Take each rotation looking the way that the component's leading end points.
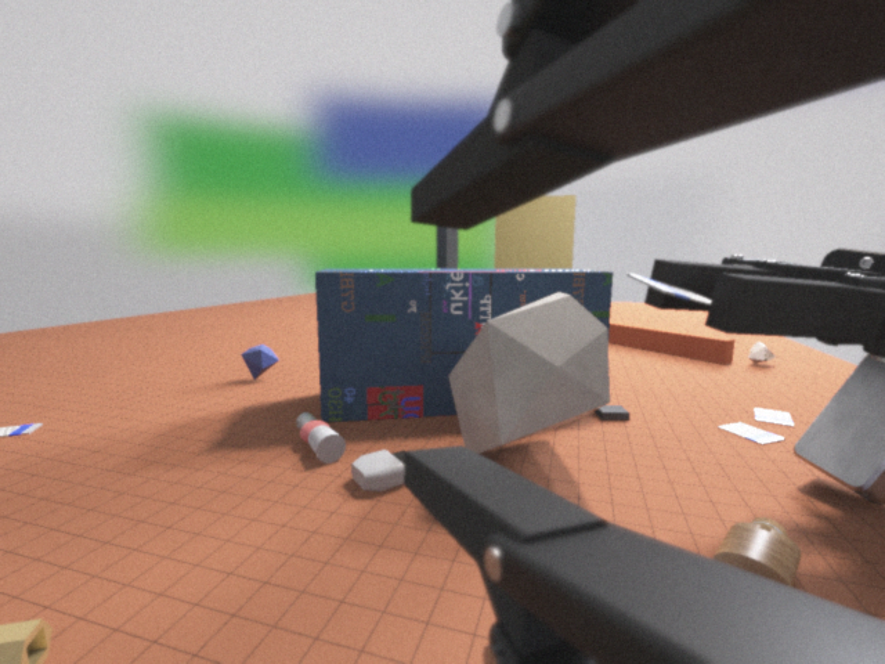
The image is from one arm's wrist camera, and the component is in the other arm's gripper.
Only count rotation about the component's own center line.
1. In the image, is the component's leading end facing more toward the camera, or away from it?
toward
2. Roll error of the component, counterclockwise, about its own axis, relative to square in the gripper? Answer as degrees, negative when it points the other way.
5.1
